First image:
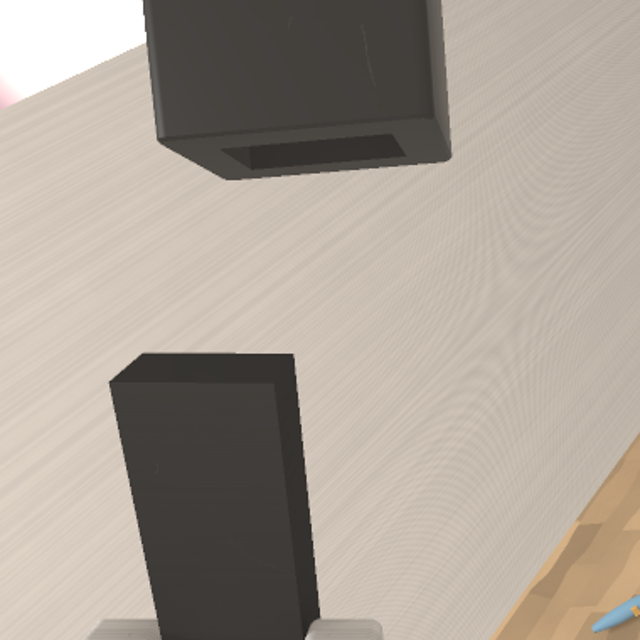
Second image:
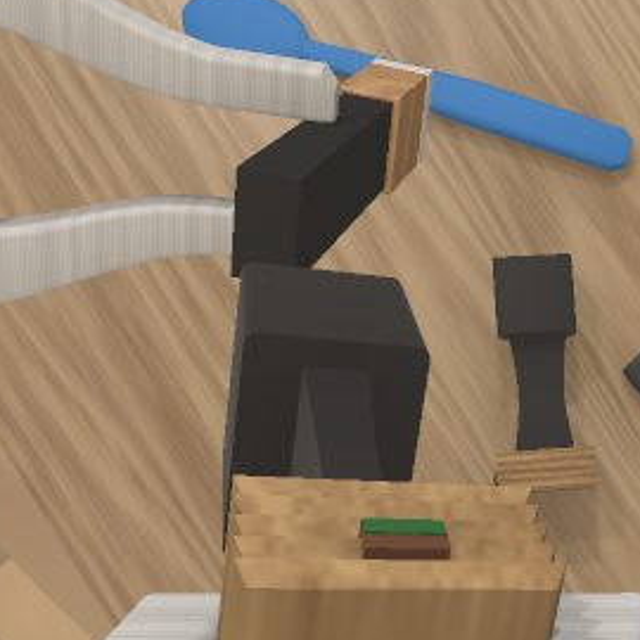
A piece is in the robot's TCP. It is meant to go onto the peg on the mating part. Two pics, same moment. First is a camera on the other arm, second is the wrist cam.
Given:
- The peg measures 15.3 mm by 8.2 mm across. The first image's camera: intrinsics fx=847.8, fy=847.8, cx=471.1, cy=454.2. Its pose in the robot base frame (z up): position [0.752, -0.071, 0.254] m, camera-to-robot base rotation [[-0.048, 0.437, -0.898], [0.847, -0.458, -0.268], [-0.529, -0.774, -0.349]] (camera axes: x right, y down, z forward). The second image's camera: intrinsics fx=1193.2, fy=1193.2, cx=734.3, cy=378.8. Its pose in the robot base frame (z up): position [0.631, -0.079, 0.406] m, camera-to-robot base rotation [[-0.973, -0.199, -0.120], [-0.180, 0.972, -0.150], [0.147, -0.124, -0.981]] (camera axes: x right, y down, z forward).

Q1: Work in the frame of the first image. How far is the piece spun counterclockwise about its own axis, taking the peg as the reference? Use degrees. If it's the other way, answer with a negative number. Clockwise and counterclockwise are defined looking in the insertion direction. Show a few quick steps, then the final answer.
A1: Across its leading end, its midline runs from [192, 163] to [444, 141]
Matched to the peg, that would run from [191, 163] to [445, 142]
So it's rolled about 1° clockwise
Answer: -1

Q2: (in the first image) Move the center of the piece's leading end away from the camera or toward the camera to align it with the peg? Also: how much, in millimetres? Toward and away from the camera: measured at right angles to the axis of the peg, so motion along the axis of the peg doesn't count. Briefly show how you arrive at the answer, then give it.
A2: The first image: leading end at [317, 152], peg at [205, 367]
The second image: leading end at [312, 367], peg at [265, 228]
Let g be the gap along the axis, d the offset away from the first image's camera, and s the offset to the right in the first image
s ≈ 12.9 mm
In the first image it looks 19.7 mm out along the axis: 0.95 g + 0.32 d - 0.03 s = 19.7
In the second image it looks 7.8 mm out along the axis: 0.43 g - 0.74 d + 0.52 s = 7.8
Solving: g = 18.1 mm, d = 9.0 mm
Answer: toward, 9.0 mm

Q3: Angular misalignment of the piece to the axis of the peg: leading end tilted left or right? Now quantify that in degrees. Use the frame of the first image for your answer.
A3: left, 1 degree

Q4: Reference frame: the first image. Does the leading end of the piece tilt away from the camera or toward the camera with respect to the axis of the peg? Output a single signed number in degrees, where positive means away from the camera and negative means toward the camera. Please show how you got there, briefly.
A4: If it were straight, the piece would be seen about 84° from end-on
It's seen about 103° from end-on
Its rear end leans 103 - 84 = 19° away from the camera, so its leading end points toward the camera
Answer: -19

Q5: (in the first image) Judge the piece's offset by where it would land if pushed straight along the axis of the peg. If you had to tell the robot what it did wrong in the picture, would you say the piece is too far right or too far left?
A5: I'd say it's too far right.

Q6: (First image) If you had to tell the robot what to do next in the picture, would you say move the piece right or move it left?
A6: I'd say move it left.

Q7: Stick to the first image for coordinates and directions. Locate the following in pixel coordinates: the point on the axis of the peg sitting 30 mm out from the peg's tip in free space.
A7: [151, 13]

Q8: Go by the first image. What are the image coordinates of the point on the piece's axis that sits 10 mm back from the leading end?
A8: [308, 46]

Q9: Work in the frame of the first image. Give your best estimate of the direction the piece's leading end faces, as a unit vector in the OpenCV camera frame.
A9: [0.07, 0.99, 0.12]

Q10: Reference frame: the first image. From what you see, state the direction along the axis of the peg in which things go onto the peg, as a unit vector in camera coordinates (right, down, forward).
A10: [0.00, 0.90, 0.44]

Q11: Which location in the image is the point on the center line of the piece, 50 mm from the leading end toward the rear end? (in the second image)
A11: [347, 579]

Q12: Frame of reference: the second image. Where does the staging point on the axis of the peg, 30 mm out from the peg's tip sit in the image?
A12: [174, 308]

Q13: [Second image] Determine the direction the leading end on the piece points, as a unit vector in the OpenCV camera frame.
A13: [-0.36, -0.38, 0.85]

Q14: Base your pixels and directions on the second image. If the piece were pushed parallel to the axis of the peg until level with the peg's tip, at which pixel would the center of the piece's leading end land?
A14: [351, 315]

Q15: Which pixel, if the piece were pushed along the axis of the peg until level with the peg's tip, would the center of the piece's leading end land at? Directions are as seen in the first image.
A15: [331, 329]

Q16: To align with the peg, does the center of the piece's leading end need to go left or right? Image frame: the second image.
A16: left

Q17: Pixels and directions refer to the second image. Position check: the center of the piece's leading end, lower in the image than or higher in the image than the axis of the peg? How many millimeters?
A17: lower, 12.3 mm

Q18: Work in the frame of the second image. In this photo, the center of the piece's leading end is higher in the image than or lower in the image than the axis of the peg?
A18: lower

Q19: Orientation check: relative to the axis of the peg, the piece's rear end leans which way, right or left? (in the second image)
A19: right

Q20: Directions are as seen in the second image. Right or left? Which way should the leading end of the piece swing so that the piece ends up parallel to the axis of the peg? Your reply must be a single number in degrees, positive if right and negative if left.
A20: 19
